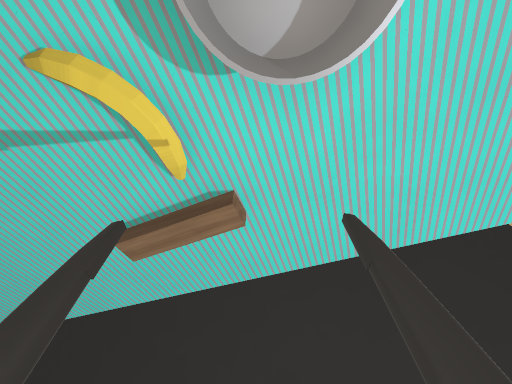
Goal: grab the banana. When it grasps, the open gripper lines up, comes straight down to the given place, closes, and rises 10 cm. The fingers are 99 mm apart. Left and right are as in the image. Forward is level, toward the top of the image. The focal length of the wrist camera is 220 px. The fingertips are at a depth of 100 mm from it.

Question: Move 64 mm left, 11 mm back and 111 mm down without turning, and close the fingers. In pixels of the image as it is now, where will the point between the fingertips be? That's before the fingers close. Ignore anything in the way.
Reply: [170, 146]

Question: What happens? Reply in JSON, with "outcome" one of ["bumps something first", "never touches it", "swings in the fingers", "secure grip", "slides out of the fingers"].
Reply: {"outcome": "secure grip"}

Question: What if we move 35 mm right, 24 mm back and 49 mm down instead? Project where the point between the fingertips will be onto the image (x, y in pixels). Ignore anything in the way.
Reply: [289, 198]

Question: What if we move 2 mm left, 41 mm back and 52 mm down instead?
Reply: [238, 214]

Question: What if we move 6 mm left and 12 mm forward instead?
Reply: [217, 199]

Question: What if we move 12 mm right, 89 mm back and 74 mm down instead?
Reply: [256, 237]

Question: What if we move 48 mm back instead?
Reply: [238, 281]

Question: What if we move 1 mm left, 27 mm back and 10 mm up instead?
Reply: [234, 275]

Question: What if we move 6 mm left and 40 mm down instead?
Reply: [227, 175]
